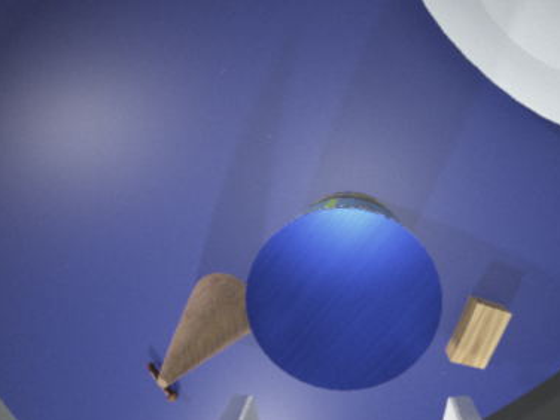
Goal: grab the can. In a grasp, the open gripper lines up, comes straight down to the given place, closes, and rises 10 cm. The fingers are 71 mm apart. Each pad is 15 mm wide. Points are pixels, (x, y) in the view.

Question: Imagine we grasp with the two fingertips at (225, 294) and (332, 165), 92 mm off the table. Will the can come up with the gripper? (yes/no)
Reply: no
